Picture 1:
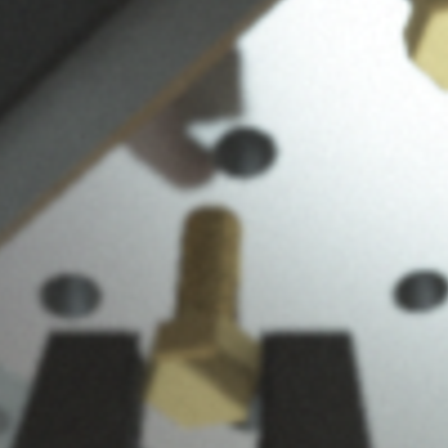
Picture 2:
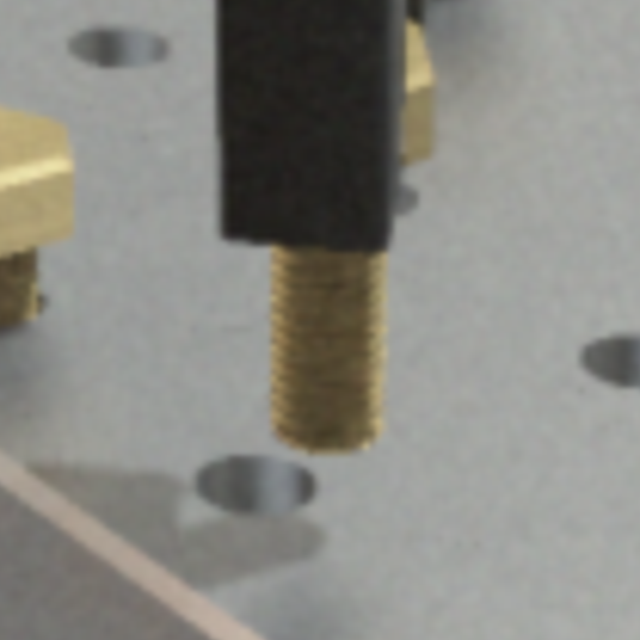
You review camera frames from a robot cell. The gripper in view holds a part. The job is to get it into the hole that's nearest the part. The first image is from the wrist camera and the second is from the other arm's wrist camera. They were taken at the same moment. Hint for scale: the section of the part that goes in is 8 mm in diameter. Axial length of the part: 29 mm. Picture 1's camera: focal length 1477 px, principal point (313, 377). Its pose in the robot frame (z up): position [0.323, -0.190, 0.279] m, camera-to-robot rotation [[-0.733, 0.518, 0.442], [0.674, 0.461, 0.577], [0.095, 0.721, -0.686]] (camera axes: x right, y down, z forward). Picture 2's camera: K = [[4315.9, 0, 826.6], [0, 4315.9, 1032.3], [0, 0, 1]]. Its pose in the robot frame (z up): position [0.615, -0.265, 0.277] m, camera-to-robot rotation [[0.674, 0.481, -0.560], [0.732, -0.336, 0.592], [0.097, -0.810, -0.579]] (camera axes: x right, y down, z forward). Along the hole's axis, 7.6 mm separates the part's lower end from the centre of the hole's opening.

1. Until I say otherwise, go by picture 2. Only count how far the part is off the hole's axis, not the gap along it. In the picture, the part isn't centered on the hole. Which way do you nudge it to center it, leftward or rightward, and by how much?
Leftward, 4.8 mm
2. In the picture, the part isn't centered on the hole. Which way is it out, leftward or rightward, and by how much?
Rightward, 4.8 mm
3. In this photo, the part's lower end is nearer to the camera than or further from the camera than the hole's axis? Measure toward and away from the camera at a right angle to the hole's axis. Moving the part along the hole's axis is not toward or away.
Nearer
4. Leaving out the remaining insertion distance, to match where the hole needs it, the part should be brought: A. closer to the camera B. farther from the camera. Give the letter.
B
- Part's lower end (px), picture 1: (212, 225)
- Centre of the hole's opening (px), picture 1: (244, 153)
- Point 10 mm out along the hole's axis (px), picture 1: (250, 203)
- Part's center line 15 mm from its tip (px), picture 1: (206, 307)
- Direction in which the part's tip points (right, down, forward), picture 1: [0.00, -0.72, 0.70]
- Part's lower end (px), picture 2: (326, 427)
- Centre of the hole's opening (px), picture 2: (255, 484)
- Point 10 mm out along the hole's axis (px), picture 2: (258, 357)
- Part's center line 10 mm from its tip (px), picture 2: (328, 302)
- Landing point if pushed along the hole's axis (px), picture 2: (323, 523)
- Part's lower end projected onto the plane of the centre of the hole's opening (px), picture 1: (209, 187)
